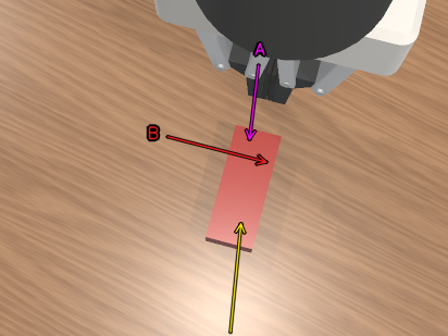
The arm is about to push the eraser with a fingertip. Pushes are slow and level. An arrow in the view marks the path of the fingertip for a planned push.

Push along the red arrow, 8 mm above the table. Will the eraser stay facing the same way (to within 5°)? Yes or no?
No
